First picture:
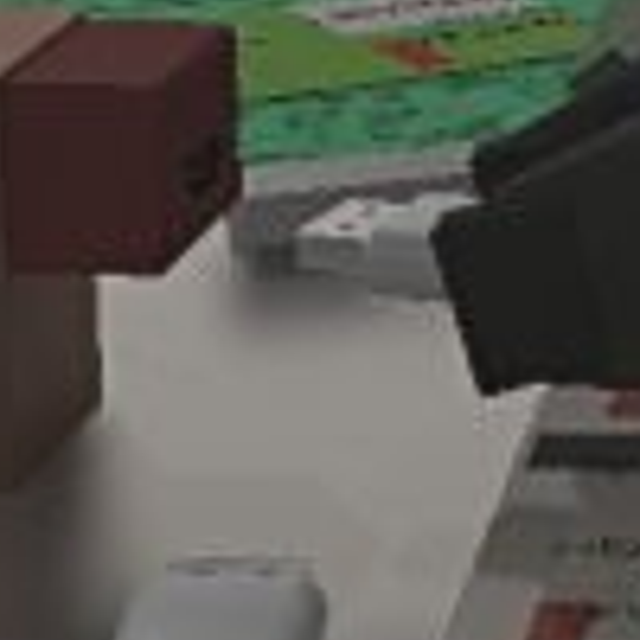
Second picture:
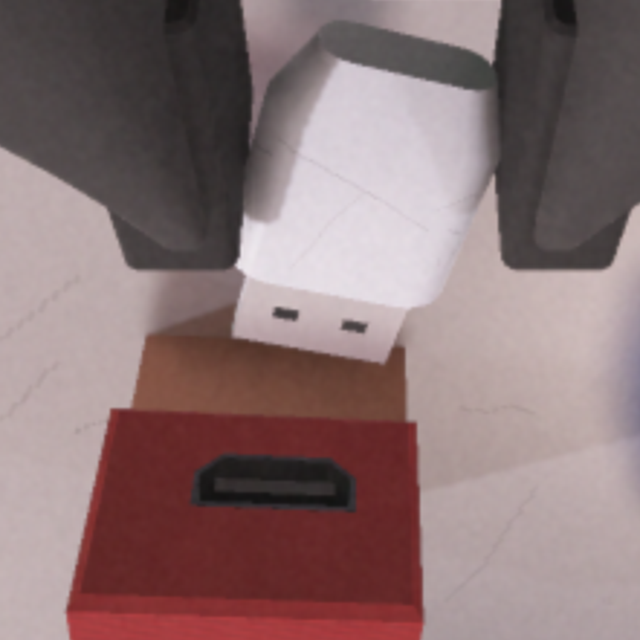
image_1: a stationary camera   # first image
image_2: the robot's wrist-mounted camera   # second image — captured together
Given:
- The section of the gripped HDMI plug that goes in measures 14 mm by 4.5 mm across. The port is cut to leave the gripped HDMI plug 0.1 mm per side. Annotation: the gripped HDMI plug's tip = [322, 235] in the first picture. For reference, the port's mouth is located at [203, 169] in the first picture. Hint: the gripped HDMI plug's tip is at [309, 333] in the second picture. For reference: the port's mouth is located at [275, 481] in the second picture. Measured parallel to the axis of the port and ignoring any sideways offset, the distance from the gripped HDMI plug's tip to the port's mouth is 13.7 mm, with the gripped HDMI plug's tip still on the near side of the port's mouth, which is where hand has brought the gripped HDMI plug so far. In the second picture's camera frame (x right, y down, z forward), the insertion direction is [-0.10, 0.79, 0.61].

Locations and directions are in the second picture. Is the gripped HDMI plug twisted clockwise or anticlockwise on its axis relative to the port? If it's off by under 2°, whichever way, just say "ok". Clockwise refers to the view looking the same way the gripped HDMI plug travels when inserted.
ok
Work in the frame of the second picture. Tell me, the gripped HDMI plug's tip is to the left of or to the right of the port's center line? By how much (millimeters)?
Right, 2.4 mm
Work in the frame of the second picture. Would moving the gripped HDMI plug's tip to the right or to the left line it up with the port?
Left
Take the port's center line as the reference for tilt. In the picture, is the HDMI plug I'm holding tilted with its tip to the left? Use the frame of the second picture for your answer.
Yes
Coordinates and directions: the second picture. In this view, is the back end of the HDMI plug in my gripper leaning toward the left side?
No
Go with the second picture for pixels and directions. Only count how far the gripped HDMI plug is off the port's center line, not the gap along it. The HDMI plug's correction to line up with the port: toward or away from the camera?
Toward
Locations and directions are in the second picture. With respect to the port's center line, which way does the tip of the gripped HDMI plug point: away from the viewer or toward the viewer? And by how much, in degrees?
Toward, 1°
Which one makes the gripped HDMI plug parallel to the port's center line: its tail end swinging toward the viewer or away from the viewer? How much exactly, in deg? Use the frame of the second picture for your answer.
Toward, 1°
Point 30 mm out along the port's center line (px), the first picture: [472, 174]
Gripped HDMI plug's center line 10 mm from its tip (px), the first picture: [406, 244]
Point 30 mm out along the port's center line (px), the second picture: [286, 255]
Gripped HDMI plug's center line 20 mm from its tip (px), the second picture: [368, 169]
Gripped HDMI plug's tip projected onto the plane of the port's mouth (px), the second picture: [303, 425]
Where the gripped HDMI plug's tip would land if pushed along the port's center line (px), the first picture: [199, 232]
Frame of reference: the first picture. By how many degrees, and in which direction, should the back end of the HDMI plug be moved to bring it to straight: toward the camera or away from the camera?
10°, away from the camera
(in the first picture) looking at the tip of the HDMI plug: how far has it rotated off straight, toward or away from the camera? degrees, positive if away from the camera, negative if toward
+10°
